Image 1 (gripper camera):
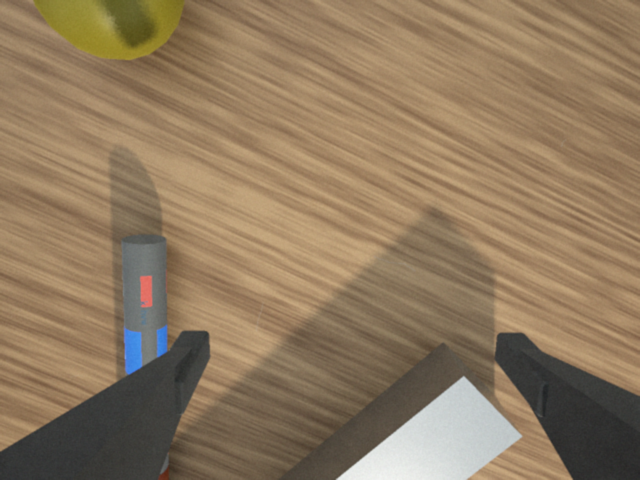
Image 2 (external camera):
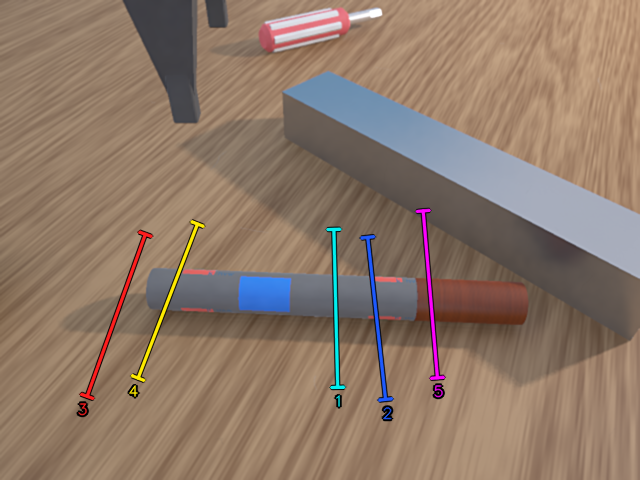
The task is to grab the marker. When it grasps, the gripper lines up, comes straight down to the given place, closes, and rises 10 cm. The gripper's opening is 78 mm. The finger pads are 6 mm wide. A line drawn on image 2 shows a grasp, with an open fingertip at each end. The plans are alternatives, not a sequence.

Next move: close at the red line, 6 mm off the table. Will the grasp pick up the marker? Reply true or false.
false

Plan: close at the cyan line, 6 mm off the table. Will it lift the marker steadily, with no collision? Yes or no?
Yes

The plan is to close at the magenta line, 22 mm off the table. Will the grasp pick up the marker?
No.
